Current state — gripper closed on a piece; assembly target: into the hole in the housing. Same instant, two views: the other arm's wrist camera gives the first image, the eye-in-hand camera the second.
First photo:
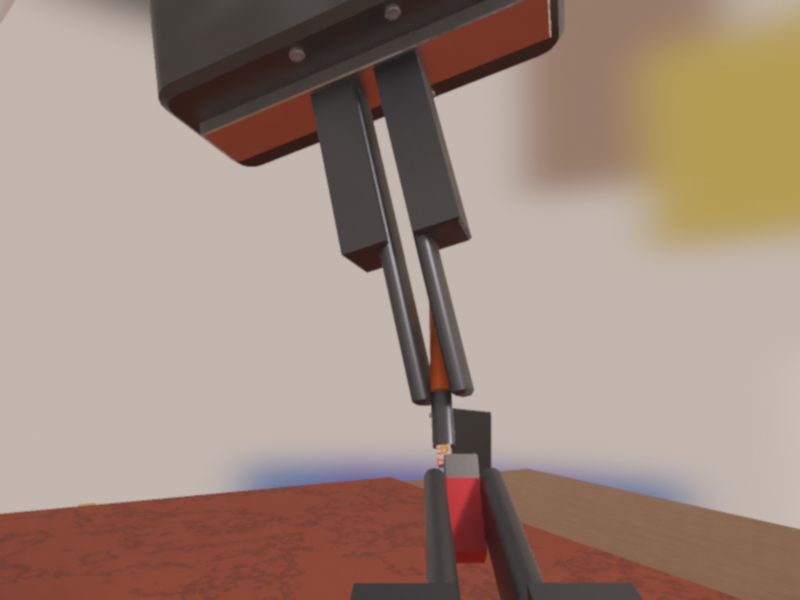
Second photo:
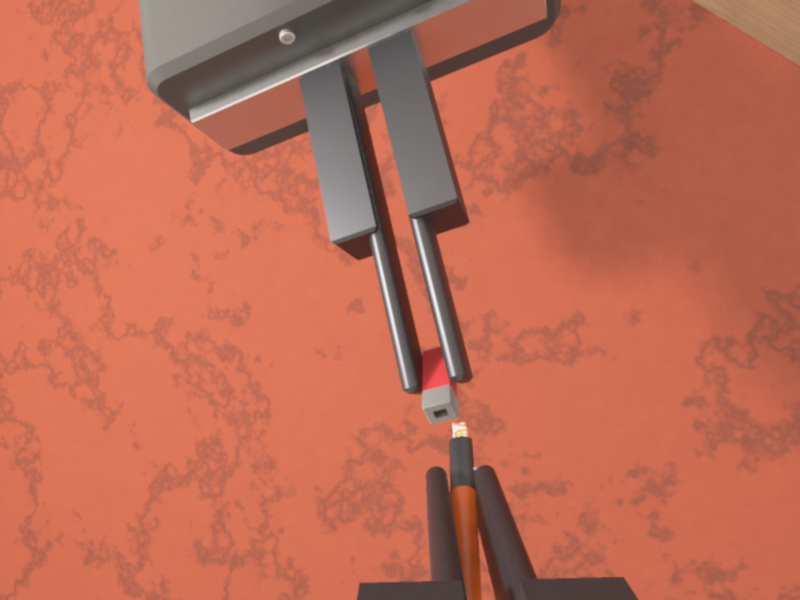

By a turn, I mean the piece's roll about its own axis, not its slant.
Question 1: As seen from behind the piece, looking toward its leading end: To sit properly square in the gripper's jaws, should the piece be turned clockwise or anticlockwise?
clockwise
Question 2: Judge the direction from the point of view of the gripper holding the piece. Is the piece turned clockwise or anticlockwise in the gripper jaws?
anticlockwise
